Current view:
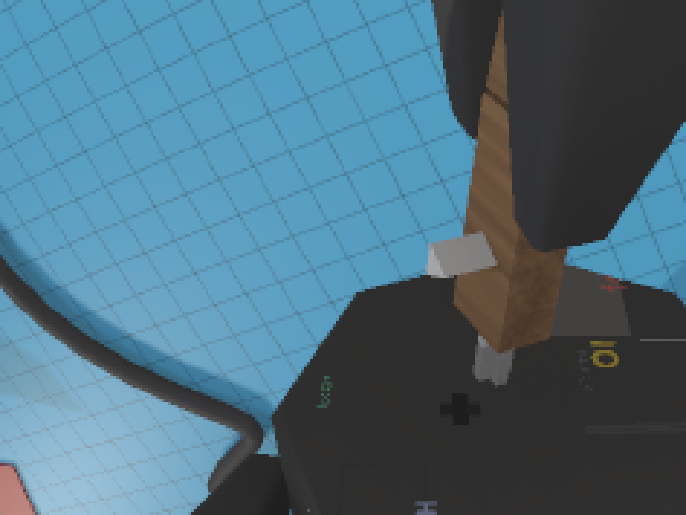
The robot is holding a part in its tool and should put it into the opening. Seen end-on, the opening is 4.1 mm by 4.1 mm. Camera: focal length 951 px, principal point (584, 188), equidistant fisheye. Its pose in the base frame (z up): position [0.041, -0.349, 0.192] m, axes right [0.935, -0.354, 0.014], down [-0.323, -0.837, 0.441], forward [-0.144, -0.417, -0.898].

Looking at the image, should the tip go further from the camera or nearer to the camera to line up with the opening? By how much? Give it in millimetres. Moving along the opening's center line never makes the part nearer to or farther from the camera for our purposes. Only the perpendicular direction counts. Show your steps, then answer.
Tip at (491, 373), opening at (460, 409)
Gap along the axis ≈ 5.1 mm
Pushed straight in, it lands at (489, 407)
Its miss has a component of 3.6 px further from the camera
Scale that way ≈ 7.66 px/mm
Offset = 3.6 / 7.66 = 0.5 mm
=> 0.5 mm nearer

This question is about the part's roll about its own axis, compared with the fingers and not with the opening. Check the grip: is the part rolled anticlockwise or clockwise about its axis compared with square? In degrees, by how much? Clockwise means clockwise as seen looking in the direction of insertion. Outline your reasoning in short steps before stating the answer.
Across its tip, its midline runs from (475, 378) to (507, 368)
Square in the fingers, that would run from (473, 376) to (509, 370)
So it's rolled about 10° anticlockwise
=> 10° anticlockwise

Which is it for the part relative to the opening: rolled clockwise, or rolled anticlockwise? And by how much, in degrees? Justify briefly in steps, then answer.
Across its tip, its midline runs from (475, 378) to (507, 368)
Matched to the opening, that would run from (472, 371) to (510, 374)
So it's rolled about 29° anticlockwise
=> 29° anticlockwise

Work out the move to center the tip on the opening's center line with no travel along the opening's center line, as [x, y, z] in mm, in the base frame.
[-2.6, 1.2, 0.6]

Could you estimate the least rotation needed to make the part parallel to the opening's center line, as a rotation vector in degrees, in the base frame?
[6, -4, 4]

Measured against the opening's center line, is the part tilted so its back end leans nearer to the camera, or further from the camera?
Further

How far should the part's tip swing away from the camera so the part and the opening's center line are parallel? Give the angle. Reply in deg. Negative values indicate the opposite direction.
+6

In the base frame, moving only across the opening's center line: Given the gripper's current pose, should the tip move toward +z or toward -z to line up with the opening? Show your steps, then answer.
Move to the right ≈ -2.9 mm, along [0.90, -0.44, -0.06]
Move further from the camera ≈ -0.5 mm, along [0.03, 0.18, -0.98]
z: -2.9 × -0.06 + -0.5 × -0.98 = 0.7 mm
=> +z

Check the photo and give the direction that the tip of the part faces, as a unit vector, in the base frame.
[-0.52, -0.85, -0.06]

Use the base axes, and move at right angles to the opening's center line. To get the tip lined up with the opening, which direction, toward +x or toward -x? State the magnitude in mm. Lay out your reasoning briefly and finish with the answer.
Move to the right ≈ -2.9 mm, along [0.90, -0.44, -0.06]
Move further from the camera ≈ -0.5 mm, along [0.03, 0.18, -0.98]
x: -2.9 × 0.9 + -0.5 × 0.03 = -2.6 mm
=> 2.6 mm -x

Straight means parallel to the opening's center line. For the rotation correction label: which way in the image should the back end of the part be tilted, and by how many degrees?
Left, 5°

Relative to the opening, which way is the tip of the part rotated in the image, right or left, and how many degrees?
Left, 5 degrees

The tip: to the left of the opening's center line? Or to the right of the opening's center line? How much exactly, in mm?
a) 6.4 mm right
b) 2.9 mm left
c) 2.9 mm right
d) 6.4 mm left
c
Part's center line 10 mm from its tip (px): (505, 290)
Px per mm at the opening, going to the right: 10.1
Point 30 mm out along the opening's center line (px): (468, 161)
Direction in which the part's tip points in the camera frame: [-0.18, 0.85, 0.49]
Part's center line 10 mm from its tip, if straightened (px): (496, 297)
